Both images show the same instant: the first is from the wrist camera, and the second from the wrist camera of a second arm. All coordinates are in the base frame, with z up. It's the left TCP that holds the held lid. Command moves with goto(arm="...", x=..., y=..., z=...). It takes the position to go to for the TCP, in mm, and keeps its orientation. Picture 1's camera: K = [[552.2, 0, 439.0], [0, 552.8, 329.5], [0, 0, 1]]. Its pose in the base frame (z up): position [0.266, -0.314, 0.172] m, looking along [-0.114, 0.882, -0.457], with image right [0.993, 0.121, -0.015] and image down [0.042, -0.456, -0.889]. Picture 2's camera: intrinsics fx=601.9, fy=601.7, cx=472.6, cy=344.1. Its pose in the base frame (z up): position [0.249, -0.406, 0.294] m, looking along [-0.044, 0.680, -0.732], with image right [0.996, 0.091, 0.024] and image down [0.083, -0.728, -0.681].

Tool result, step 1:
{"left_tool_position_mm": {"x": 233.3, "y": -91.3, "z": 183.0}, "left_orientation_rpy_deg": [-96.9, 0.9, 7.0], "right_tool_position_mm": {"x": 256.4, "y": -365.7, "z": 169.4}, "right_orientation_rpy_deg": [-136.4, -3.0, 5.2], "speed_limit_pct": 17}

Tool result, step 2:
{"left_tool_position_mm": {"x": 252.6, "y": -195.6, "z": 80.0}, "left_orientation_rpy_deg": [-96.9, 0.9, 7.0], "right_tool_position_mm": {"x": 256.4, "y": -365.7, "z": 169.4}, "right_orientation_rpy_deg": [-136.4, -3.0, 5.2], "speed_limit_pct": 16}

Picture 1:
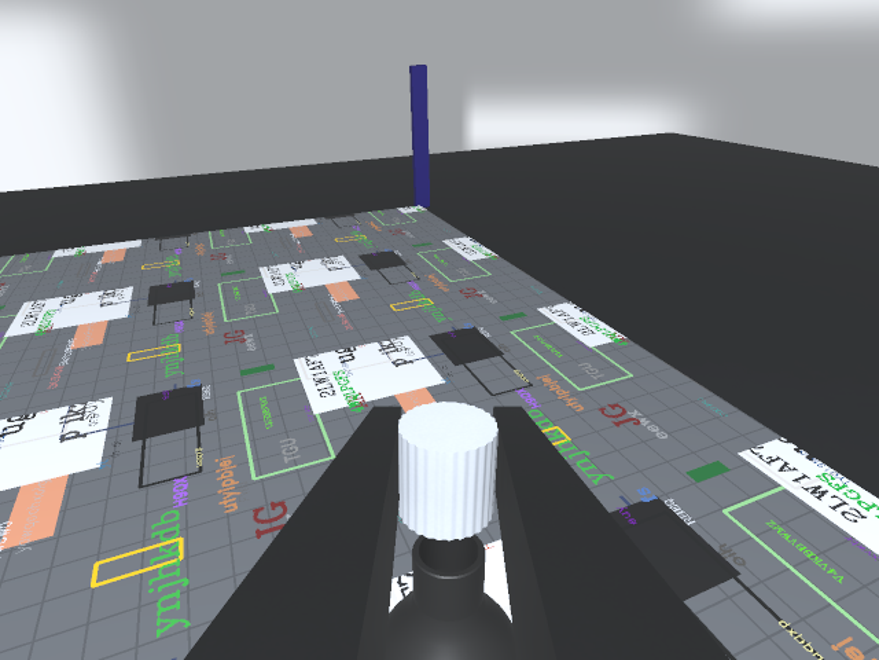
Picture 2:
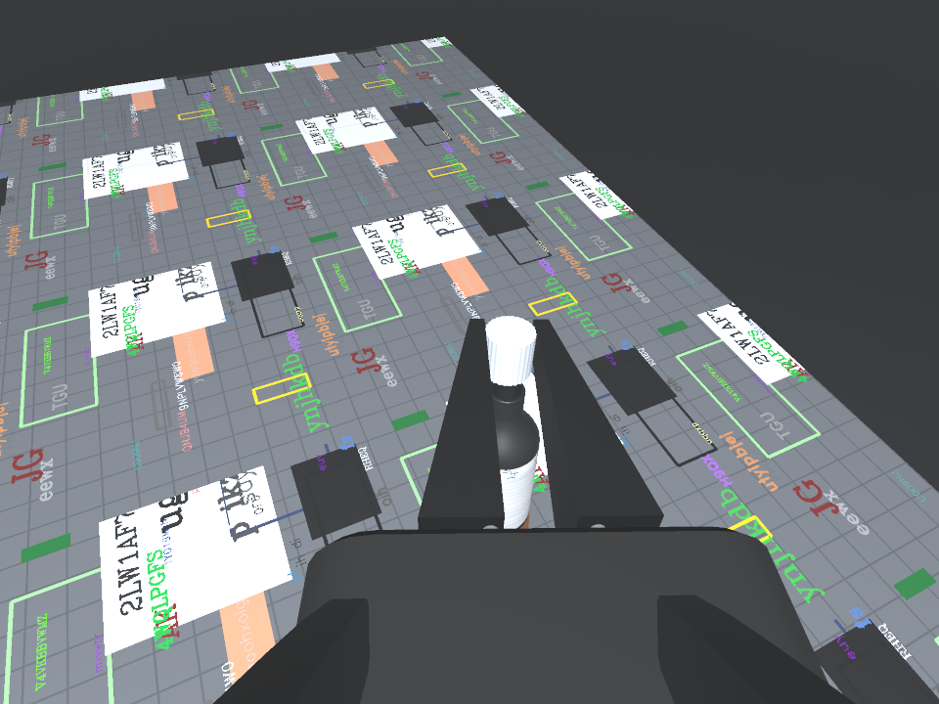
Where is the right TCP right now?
{"x": 256.4, "y": -365.7, "z": 169.4}
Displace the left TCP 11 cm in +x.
goto(arm="left", x=362.6, y=-195.6, z=80.0)
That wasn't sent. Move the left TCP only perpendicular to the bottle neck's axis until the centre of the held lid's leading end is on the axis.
goto(arm="left", x=253.7, y=-198.7, z=80.4)
